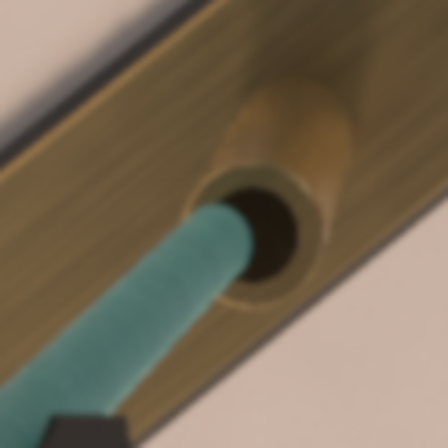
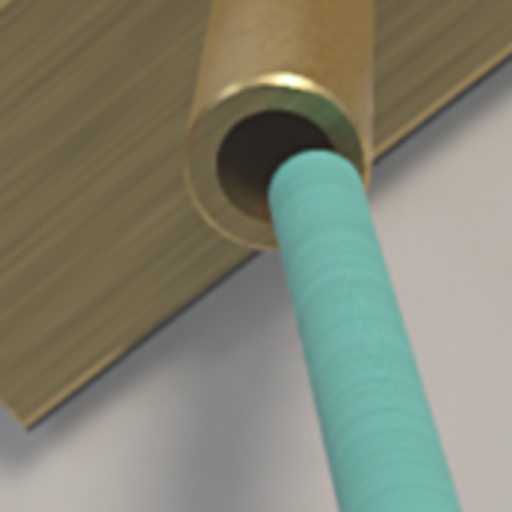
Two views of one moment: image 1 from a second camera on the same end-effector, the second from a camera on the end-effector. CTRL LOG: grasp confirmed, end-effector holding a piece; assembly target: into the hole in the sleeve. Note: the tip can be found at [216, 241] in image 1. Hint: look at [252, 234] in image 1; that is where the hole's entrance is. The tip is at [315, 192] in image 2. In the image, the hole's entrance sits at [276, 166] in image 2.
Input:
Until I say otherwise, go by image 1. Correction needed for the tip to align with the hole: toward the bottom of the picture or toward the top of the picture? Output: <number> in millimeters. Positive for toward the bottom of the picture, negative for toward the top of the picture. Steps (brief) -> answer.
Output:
Tip at [216, 241], hole at [252, 234]
Gap along the axis ≈ 4.0 mm
Pushed straight in, it lands at [222, 230]
Its miss has a component of 4.3 px toward the top of the picture
Scale that way ≈ 11.36 px/mm
Offset = 4.3 / 11.36 = 0.4 mm
=> 0.4
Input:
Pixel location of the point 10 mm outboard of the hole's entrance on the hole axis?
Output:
[240, 262]
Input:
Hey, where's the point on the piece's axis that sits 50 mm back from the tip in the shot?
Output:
[39, 418]
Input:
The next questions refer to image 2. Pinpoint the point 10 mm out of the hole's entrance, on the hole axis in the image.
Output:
[270, 222]
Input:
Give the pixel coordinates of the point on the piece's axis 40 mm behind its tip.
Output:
[386, 462]
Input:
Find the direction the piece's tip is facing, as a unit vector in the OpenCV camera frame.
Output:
[-0.15, -0.42, 0.90]
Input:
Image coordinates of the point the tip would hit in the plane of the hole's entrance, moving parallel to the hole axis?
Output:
[317, 170]
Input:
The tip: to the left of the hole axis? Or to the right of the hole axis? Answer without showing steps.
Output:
right
